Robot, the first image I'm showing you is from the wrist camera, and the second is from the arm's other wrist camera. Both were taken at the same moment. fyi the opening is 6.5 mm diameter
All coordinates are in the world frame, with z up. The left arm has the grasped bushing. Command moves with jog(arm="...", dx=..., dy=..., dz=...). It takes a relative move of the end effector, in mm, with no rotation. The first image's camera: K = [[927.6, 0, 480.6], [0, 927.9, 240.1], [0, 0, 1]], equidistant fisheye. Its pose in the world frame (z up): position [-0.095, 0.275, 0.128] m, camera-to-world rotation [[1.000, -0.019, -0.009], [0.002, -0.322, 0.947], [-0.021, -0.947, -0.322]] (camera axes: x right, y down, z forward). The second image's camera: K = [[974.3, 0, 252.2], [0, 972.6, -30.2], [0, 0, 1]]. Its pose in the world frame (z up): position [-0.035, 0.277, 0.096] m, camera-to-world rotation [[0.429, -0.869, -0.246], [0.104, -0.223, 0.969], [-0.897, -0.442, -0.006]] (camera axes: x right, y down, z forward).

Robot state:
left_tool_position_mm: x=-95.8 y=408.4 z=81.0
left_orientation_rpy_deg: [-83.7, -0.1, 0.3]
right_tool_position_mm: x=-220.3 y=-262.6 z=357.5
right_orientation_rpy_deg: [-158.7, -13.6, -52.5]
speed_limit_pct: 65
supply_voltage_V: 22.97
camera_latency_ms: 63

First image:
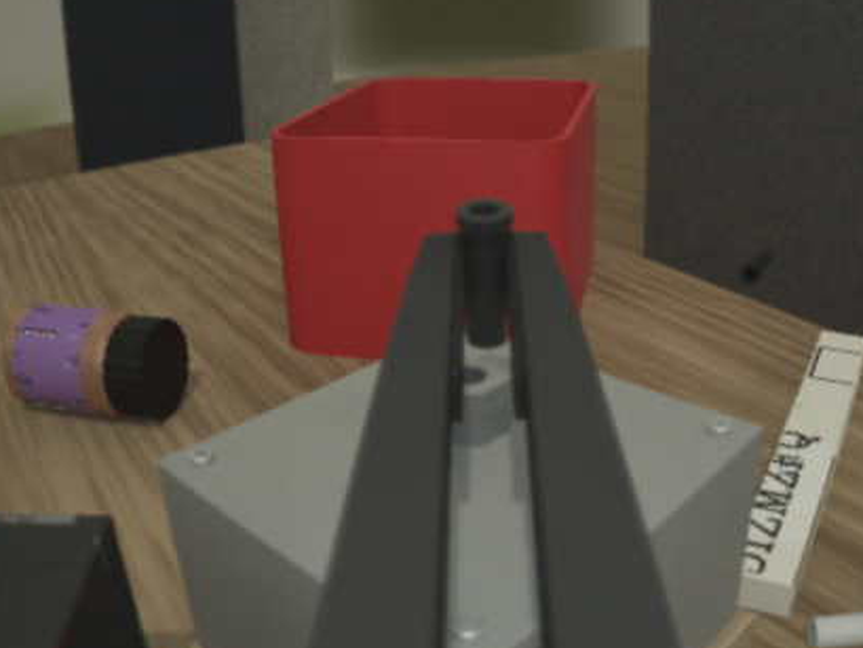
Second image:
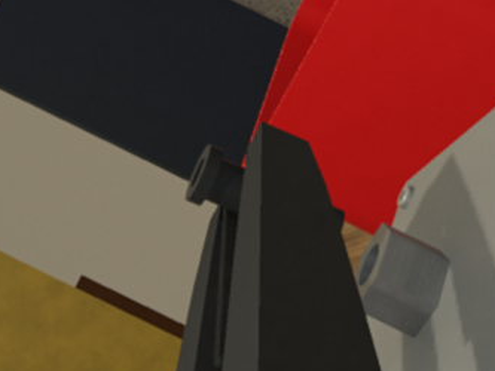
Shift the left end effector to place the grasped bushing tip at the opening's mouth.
jog(arm="left", dx=-3.2, dy=1.7, dz=-7.1)

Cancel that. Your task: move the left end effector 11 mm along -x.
jog(arm="left", dx=-11.0, dy=0.0, dz=0.0)
